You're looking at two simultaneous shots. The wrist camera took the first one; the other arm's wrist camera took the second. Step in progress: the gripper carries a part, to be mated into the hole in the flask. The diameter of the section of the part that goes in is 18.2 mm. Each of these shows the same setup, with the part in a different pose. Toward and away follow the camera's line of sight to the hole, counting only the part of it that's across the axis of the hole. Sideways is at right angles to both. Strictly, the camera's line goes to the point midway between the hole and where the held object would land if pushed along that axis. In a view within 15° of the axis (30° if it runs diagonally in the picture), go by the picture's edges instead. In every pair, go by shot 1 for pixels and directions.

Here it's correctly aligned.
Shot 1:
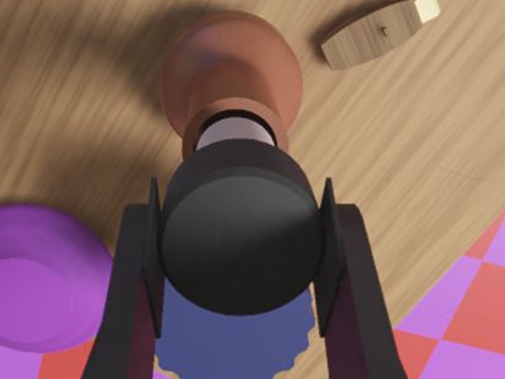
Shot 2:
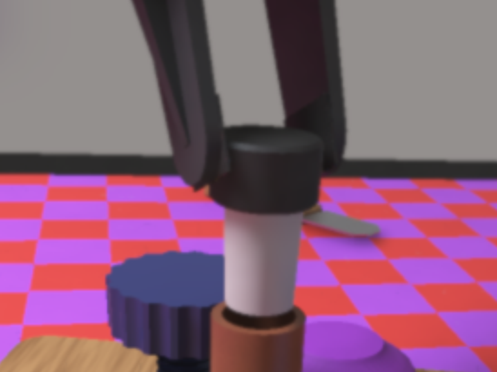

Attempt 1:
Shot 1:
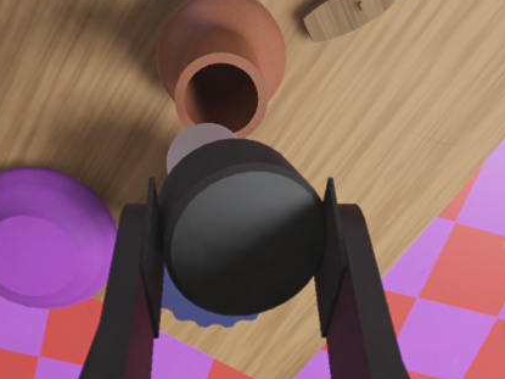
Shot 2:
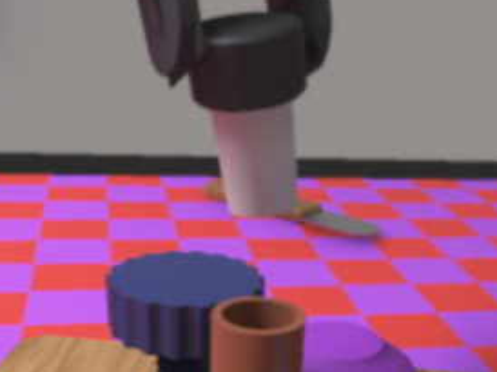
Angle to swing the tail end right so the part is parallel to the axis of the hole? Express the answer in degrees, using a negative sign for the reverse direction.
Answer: -11
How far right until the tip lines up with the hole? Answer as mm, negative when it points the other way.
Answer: 2.9
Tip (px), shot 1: (205, 161)
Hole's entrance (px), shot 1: (221, 99)
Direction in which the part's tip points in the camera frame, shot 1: [-0.20, -0.34, 0.92]
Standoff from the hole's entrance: 25.6 mm

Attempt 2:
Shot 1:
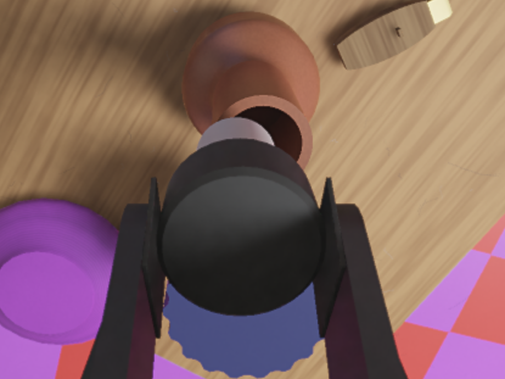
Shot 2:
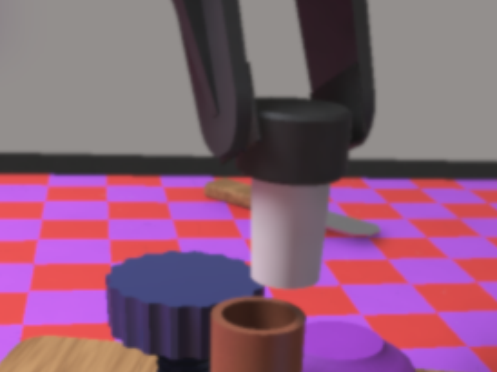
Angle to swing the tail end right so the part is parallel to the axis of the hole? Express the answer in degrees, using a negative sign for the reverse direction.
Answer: 0
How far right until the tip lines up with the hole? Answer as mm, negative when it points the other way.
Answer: 6.0
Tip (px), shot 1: (235, 155)
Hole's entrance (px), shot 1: (261, 145)
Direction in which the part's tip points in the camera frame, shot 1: [-0.01, -0.39, 0.92]
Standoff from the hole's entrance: 9.5 mm

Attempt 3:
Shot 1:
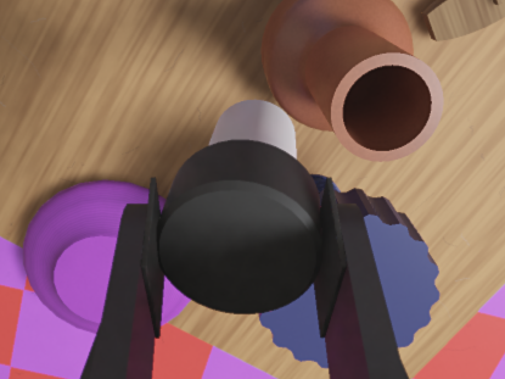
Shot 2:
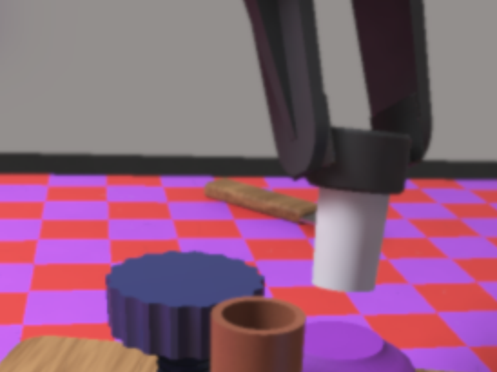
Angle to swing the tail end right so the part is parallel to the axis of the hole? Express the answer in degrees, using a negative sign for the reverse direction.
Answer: 10
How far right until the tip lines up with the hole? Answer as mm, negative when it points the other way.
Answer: 26.5
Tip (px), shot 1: (254, 136)
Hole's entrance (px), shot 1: (386, 109)
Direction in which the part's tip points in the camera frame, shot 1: [0.11, -0.51, 0.85]
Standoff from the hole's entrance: 2.0 mm
